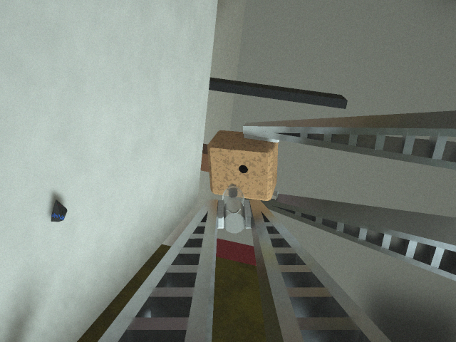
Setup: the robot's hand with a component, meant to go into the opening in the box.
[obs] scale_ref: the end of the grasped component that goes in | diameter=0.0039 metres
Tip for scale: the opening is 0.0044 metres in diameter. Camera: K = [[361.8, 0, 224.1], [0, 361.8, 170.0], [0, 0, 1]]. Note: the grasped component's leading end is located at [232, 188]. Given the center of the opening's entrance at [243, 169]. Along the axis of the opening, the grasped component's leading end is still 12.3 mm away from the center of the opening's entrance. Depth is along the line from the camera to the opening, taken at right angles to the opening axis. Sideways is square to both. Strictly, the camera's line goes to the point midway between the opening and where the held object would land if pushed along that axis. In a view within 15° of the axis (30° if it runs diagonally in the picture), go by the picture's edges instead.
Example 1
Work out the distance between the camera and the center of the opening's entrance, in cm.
16.8 cm

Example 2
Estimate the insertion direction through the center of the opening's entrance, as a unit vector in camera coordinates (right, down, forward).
[0.29, -0.49, 0.83]

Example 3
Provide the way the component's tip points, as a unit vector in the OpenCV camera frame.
[0.01, -0.26, 0.97]

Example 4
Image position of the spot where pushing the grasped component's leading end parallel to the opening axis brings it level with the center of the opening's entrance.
[239, 174]

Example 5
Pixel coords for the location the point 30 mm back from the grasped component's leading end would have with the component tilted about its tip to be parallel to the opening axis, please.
[210, 230]

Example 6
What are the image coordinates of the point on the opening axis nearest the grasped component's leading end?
[236, 182]

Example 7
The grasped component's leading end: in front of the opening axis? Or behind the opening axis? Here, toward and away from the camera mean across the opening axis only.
Behind

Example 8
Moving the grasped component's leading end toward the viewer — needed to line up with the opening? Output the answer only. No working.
Yes

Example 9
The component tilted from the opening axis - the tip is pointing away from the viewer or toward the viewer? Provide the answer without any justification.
Away

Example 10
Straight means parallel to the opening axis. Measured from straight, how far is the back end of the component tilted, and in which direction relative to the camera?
21°, toward the camera

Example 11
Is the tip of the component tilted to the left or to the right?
The tip is tilted to the left.

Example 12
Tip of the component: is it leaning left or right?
Left.

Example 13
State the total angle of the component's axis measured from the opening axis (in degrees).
23 degrees
